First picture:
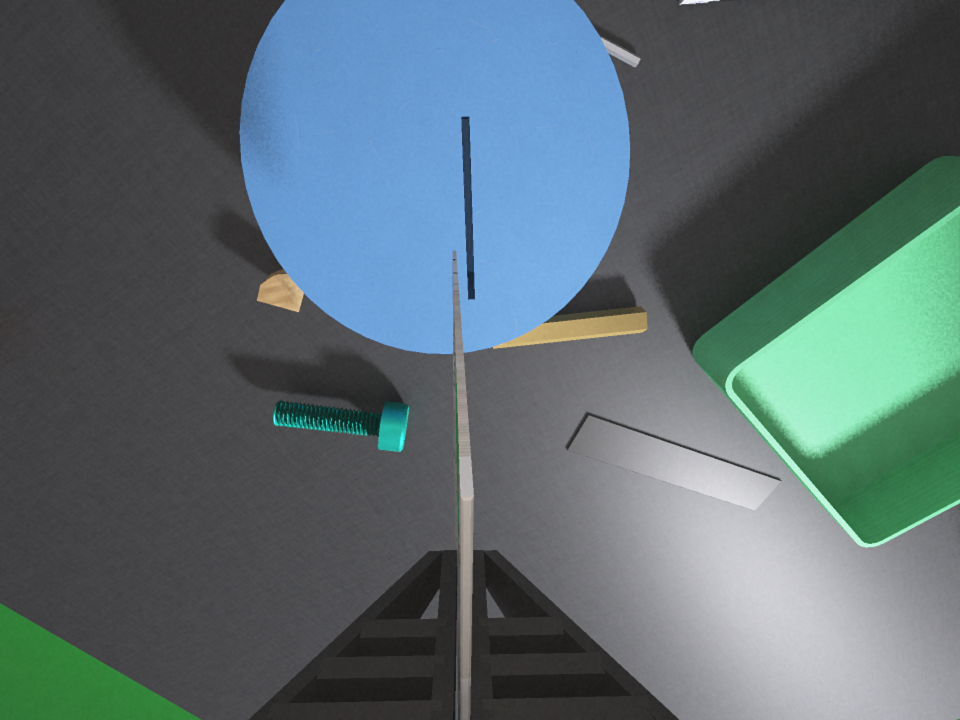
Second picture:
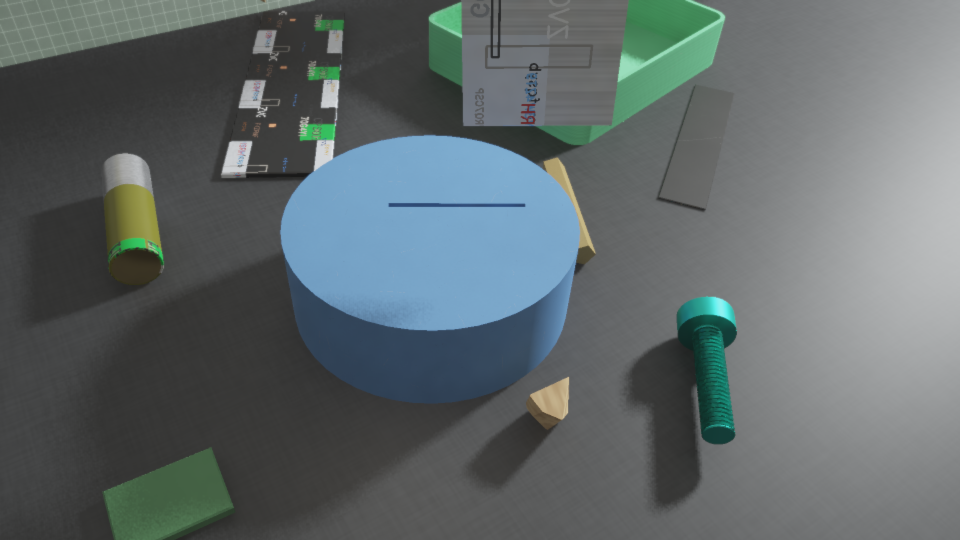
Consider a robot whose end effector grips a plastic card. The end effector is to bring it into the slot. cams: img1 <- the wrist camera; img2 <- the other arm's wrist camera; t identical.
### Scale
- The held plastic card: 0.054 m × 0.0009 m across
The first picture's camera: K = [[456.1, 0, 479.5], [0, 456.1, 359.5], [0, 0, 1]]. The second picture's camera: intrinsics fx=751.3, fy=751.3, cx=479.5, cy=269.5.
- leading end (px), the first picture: x=454, y=353
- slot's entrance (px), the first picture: x=468, y=216
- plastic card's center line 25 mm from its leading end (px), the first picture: x=456, y=400
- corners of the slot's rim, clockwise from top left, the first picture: x=461, y=116, x=469, y=116, x=475, y=299, x=468, y=299
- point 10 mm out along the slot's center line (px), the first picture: x=468, y=221
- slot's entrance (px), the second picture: x=457, y=205
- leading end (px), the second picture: x=537, y=125
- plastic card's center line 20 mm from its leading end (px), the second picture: x=540, y=75
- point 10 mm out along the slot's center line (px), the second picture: x=457, y=185
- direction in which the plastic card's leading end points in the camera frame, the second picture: [0.00, 0.74, 0.67]
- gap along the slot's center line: 41.3 mm
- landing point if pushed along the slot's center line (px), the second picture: x=527, y=213
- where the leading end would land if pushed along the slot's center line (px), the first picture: x=457, y=300

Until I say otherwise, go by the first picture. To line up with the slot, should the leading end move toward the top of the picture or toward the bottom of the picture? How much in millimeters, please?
28.2 mm up

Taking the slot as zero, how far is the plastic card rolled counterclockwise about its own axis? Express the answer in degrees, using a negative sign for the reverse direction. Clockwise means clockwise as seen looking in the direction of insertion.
-3

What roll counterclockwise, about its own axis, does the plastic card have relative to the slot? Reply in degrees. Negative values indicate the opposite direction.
-3

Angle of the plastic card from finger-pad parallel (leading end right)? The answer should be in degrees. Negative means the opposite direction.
-2

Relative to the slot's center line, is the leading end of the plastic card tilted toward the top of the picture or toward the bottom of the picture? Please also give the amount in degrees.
3° down

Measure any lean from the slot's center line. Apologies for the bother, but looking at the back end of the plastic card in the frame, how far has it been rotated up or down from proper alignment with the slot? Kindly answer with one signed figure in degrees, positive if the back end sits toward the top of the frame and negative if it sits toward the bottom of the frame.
+3°
